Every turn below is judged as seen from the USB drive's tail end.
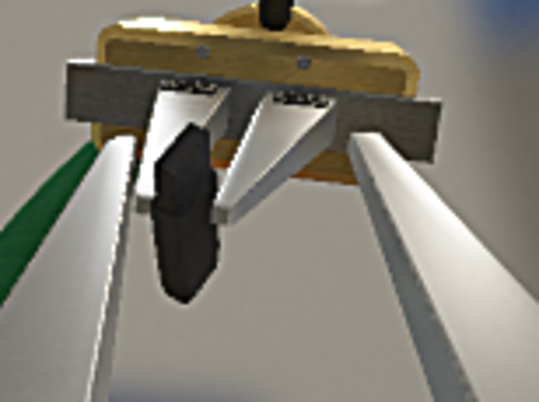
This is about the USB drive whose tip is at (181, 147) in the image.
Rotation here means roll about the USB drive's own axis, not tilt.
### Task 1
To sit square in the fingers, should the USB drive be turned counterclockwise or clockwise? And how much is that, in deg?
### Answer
Clockwise, 23.0°
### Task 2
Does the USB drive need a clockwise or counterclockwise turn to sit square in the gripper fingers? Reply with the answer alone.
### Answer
Clockwise
